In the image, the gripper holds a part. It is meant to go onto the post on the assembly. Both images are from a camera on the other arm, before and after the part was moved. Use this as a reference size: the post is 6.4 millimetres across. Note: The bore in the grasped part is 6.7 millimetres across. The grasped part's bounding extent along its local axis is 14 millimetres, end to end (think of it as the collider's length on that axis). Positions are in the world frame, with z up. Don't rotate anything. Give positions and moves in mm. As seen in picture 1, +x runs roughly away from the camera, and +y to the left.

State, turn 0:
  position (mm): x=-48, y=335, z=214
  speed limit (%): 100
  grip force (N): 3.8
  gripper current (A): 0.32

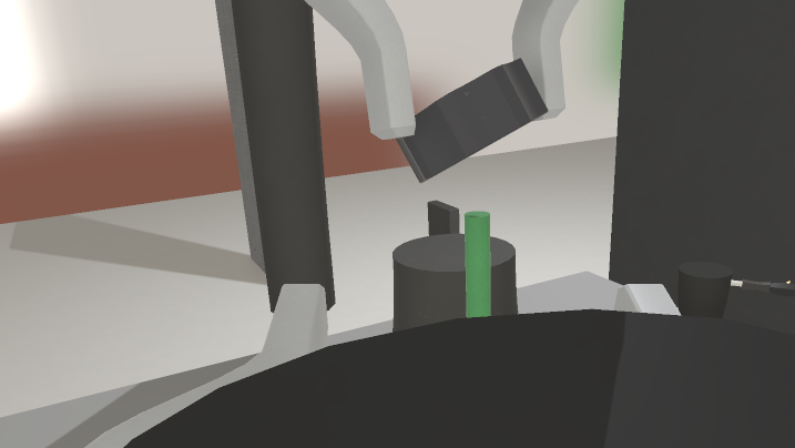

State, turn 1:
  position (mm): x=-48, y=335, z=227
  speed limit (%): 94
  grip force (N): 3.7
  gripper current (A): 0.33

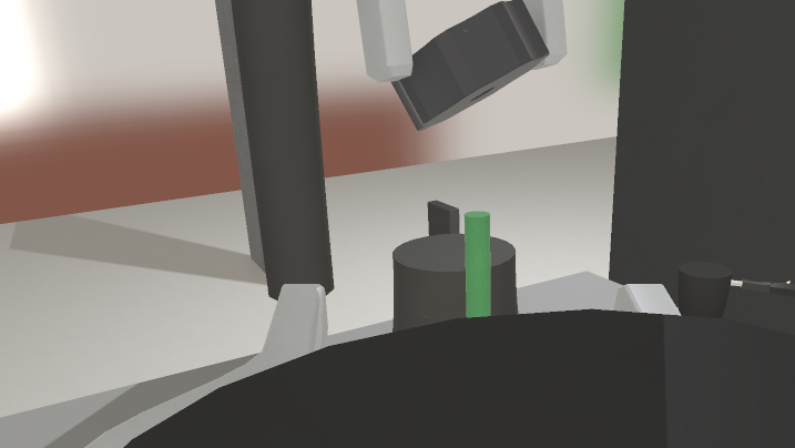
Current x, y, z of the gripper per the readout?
x=-48, y=335, z=227
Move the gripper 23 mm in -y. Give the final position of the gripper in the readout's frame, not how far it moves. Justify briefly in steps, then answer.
Now at x=-48, y=335, z=227
Move by x=0, y=-23, z=0
x: -48 + 0 = -48
y: 335 - 23 = 312
z: 227 + 0 = 227
Final answer: x=-48, y=312, z=227
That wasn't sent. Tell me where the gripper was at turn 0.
x=-48, y=335, z=214
